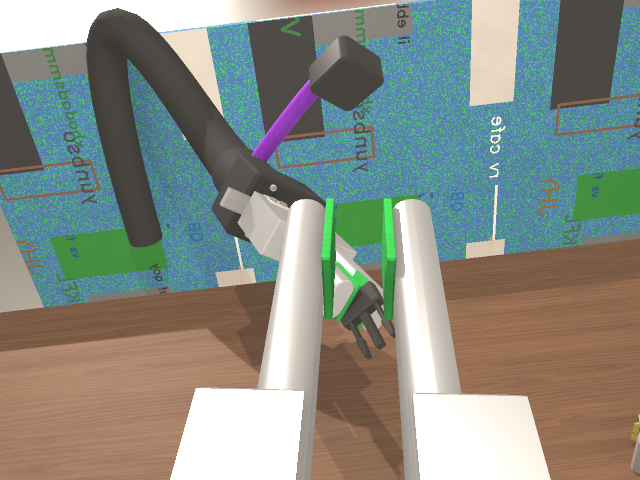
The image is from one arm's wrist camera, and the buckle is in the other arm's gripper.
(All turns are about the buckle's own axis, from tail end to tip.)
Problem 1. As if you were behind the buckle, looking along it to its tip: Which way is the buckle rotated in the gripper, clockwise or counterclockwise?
Counterclockwise
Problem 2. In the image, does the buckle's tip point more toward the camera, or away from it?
Toward
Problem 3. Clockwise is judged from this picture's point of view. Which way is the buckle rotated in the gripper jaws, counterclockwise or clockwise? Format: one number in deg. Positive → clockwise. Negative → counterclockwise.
15
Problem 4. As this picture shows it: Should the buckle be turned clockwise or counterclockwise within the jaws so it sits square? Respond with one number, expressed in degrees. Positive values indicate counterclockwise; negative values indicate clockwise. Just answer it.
15
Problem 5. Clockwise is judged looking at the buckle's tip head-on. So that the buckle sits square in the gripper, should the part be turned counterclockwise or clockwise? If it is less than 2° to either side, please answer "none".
Counterclockwise
